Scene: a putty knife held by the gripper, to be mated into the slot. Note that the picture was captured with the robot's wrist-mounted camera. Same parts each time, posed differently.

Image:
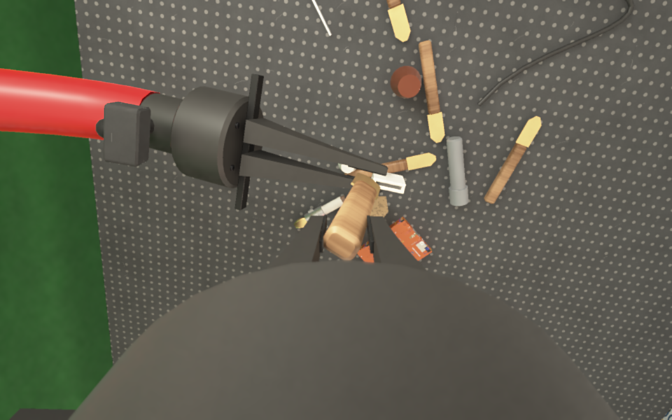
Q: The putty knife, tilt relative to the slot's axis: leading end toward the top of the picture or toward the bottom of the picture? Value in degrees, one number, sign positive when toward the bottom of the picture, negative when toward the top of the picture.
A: 1
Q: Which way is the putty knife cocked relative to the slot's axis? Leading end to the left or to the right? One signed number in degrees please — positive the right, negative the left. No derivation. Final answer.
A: 5
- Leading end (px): [369, 177]
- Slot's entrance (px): [388, 186]
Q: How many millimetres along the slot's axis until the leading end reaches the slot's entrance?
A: Can't tell exactly when looking along the axis: roughly 8 to 38 mm. A side view would settle it.

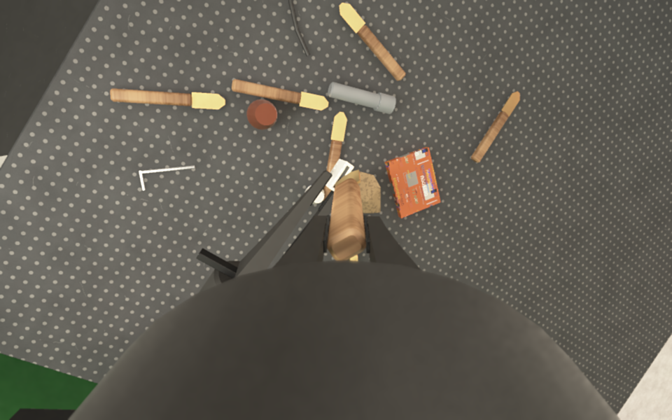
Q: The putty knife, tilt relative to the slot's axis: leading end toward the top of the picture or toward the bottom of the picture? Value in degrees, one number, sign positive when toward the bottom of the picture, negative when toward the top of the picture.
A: -7
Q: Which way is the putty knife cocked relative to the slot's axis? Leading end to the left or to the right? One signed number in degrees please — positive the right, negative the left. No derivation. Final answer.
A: 12
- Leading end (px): [347, 174]
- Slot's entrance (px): [341, 177]
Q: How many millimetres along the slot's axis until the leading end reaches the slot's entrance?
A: Can't tell exactly when looking along the axis: roughly 15 to 46 mm. A side view would settle it.

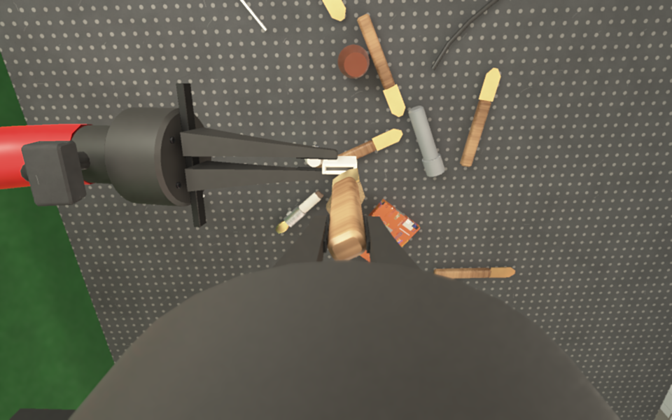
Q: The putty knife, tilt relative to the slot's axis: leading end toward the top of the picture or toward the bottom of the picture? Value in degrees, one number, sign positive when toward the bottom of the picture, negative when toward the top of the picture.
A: -1
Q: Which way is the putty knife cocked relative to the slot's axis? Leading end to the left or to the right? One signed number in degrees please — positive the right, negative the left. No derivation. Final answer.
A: 0
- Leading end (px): [345, 171]
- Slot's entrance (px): [339, 169]
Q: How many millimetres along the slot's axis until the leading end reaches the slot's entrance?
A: Can't tell exactly when looking along the axis: roughly 0 to 22 mm. A side view would settle it.
